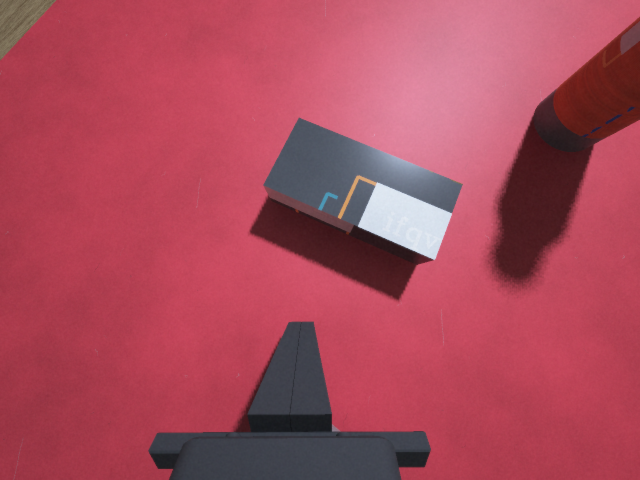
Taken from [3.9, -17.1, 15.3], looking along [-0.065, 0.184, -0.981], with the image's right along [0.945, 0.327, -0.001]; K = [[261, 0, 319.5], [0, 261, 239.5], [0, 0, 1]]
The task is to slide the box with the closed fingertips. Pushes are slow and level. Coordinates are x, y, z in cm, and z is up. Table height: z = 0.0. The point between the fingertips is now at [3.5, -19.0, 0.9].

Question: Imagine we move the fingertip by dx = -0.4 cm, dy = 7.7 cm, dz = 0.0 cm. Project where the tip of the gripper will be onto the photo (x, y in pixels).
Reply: [340, 192]

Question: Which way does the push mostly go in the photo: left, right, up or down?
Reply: up

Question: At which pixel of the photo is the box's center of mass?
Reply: [359, 193]

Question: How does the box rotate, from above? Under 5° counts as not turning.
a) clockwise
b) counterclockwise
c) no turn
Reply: a
